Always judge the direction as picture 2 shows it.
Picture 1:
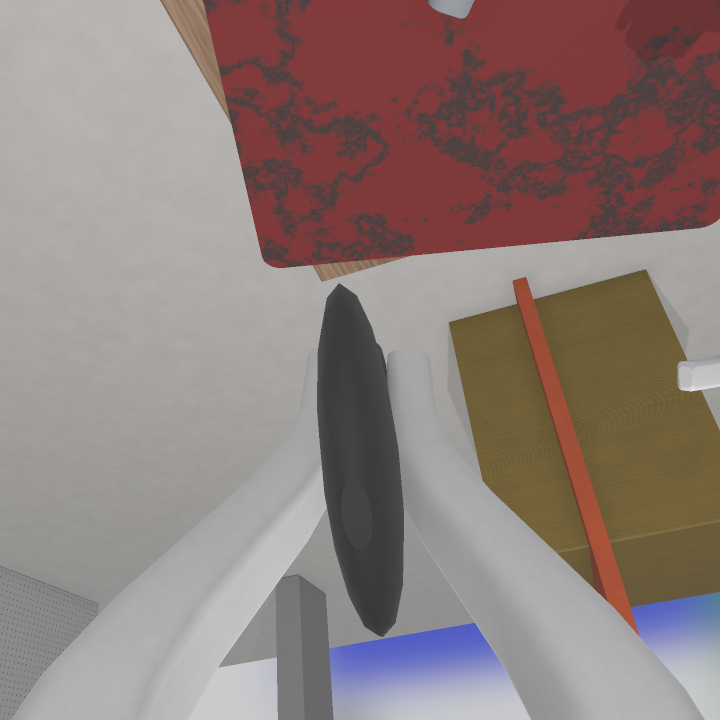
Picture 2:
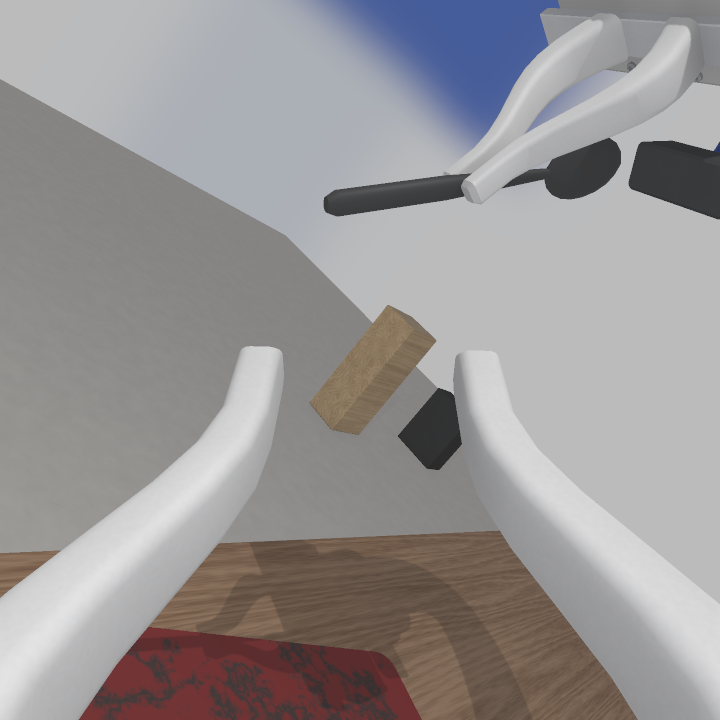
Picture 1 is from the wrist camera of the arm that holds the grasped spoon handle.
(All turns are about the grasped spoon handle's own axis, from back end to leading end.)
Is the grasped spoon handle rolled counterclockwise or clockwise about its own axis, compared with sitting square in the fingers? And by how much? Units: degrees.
Clockwise, 9°
